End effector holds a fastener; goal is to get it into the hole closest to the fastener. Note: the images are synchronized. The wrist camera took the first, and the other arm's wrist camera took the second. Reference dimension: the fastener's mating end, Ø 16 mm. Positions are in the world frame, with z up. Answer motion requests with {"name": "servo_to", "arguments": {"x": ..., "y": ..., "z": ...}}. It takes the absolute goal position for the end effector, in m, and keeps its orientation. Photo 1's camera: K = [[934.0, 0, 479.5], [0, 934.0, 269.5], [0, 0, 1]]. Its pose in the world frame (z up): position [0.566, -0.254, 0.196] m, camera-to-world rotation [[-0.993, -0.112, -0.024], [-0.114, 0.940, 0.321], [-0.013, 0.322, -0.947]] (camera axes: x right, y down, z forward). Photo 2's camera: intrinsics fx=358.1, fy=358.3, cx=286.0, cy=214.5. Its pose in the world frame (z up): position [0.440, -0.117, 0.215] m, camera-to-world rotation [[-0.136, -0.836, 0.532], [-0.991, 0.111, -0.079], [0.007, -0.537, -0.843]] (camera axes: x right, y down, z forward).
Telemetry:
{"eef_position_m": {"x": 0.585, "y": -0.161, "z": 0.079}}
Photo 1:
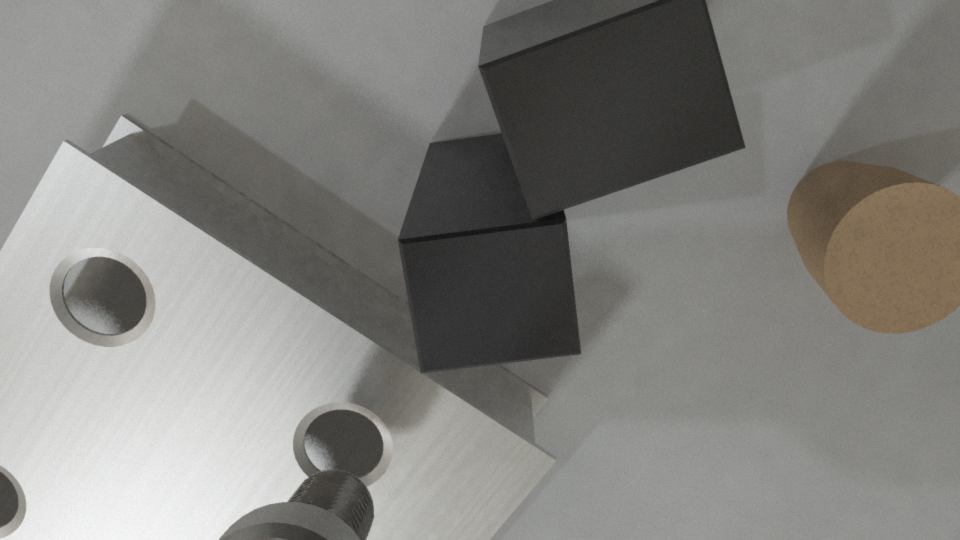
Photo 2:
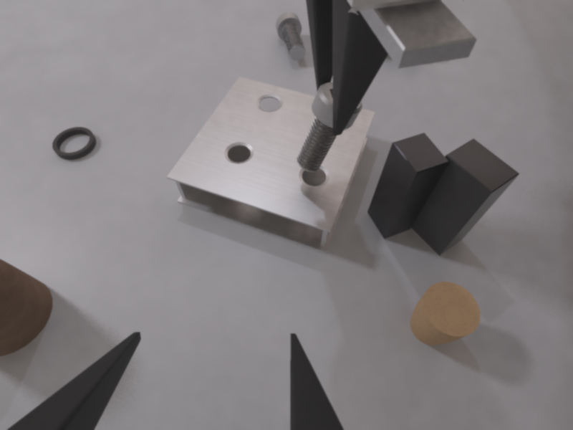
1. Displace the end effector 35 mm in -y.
{"name": "servo_to", "arguments": {"x": 0.585, "y": -0.196, "z": 0.079}}
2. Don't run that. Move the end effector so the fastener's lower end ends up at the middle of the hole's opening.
{"name": "servo_to", "arguments": {"x": 0.586, "y": -0.166, "z": 0.065}}
